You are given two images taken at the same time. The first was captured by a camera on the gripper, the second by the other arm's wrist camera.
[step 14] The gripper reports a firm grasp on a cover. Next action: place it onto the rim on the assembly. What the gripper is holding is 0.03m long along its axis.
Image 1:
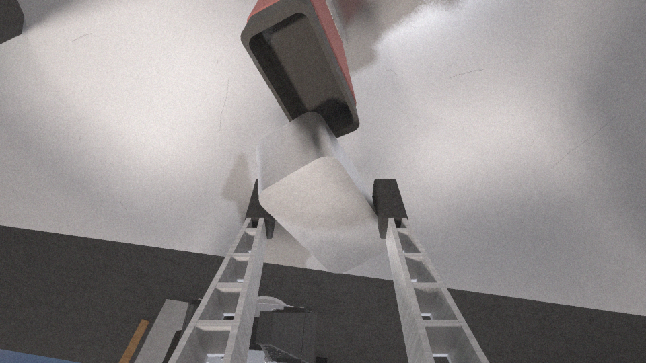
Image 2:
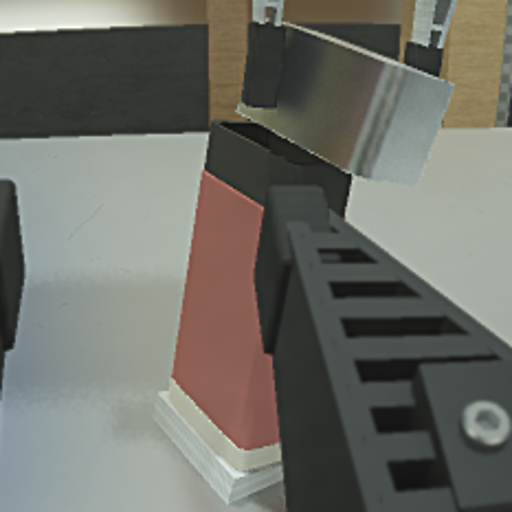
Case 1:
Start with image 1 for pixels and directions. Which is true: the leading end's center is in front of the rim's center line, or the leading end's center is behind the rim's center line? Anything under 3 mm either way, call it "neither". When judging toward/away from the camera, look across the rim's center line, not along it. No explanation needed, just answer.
Behind
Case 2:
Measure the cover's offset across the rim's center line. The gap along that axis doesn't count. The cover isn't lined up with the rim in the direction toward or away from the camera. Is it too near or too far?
Too far
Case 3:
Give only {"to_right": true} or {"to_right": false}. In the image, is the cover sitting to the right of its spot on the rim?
{"to_right": true}
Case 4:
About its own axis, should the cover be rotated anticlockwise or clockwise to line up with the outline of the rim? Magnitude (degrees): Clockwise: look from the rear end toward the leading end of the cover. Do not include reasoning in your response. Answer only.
4 deg clockwise
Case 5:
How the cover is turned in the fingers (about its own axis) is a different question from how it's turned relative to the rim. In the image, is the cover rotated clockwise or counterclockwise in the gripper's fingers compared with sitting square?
counterclockwise
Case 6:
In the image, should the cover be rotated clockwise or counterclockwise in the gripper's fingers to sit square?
clockwise
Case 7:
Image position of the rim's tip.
(305, 85)
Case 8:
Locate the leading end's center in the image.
(319, 174)
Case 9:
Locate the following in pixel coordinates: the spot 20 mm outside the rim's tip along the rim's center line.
(304, 109)
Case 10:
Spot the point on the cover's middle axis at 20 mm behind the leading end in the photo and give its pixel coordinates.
(328, 205)
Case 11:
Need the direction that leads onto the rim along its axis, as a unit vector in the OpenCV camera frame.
[-0.03, -0.64, 0.77]
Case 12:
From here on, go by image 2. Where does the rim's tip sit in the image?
(280, 141)
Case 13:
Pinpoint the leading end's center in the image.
(324, 146)
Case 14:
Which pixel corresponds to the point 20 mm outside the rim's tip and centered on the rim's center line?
(290, 84)
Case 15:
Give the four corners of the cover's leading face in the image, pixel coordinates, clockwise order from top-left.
(229, 108), (297, 120), (425, 187), (358, 179)
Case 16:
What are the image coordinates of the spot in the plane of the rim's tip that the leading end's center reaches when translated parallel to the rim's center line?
(318, 174)
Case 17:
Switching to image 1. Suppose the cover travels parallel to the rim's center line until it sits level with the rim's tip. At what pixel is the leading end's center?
(318, 162)
